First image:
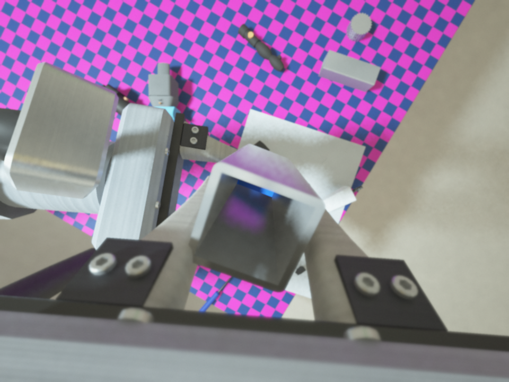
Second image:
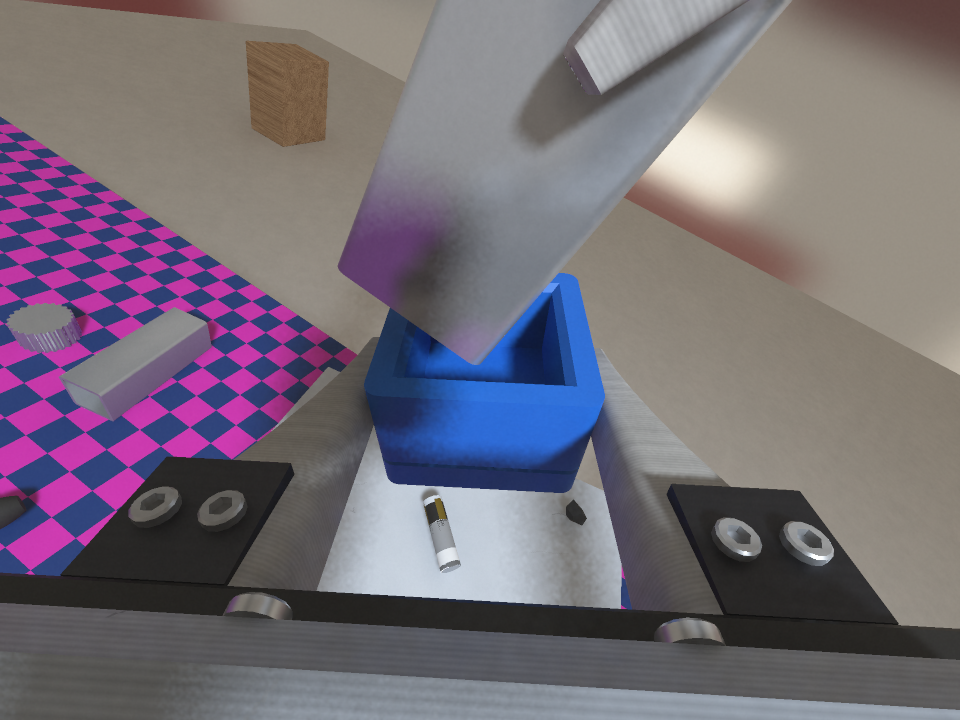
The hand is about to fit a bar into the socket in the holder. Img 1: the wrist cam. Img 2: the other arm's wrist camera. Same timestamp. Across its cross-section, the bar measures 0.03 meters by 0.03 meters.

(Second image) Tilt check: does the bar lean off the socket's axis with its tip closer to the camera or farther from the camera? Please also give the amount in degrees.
4 deg farther
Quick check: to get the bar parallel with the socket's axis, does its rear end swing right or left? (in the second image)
left
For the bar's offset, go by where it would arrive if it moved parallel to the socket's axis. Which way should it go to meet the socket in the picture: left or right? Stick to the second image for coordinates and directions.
Right
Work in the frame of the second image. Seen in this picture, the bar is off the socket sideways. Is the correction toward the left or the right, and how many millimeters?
Toward the right, 9.7 mm
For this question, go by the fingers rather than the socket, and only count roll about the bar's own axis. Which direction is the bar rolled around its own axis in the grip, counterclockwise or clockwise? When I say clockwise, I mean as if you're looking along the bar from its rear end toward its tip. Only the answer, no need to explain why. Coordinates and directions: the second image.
clockwise
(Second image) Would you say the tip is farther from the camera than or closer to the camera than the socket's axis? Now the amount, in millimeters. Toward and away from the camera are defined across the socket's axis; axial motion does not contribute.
2.0 mm farther
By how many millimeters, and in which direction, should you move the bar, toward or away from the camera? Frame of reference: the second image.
2.0 mm toward the camera
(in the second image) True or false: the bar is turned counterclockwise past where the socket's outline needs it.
False
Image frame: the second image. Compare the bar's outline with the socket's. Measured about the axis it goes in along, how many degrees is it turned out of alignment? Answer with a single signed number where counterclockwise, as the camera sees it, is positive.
-17 degrees
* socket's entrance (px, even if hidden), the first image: (257, 190)
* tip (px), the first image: (261, 173)
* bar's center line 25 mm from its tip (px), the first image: (259, 181)
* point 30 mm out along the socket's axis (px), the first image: (258, 178)
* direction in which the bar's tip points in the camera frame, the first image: [0.06, -0.27, 0.96]
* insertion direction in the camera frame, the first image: [0.00, 0.22, 0.97]
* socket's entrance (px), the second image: (487, 323)
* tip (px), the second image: (440, 282)
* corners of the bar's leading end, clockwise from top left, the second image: (332, 266), (410, 214), (517, 293), (478, 369)
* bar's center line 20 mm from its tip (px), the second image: (492, 197)
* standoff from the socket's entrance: 8.9 mm
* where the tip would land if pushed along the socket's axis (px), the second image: (441, 317)
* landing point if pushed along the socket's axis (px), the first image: (260, 176)
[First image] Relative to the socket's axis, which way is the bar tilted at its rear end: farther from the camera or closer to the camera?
closer
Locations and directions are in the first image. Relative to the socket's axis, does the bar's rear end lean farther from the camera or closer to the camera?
closer
